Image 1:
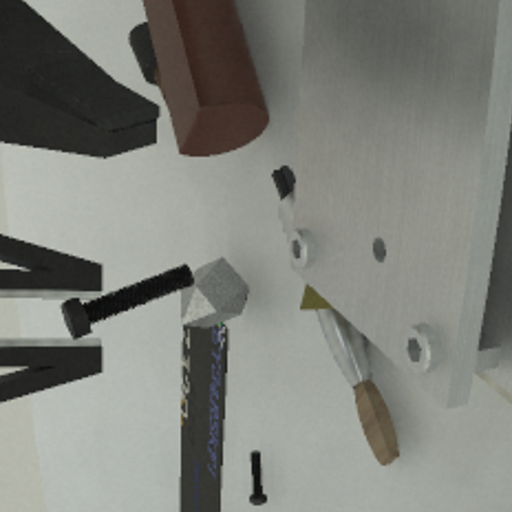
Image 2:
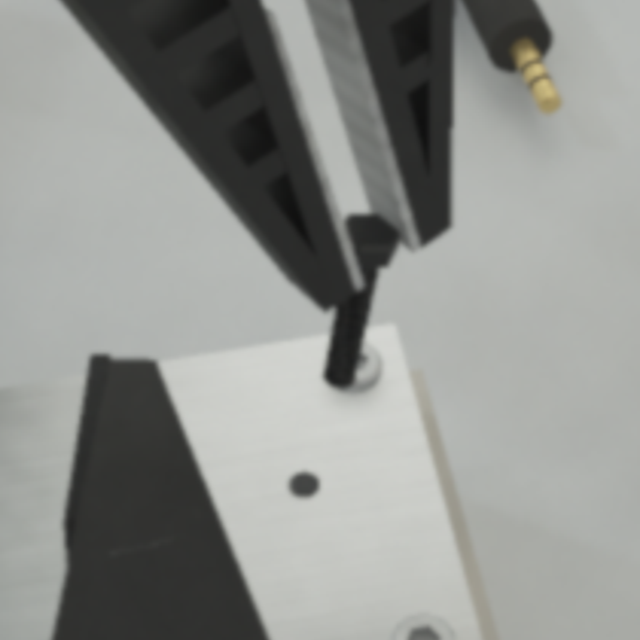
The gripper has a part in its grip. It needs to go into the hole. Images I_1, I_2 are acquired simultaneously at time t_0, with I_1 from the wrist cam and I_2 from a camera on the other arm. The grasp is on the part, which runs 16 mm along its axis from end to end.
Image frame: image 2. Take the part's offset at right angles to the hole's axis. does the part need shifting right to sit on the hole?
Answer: no
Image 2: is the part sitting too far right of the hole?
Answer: yes
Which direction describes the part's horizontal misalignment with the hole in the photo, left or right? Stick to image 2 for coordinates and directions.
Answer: Right
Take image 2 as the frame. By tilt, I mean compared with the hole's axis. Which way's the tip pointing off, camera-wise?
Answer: Toward the camera.
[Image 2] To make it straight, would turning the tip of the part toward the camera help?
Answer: No
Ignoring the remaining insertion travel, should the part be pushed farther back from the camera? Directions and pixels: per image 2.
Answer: Yes.
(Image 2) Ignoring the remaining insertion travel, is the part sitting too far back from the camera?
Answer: No.
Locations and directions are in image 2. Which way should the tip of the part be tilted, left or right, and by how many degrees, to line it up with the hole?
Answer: Right, 11 degrees
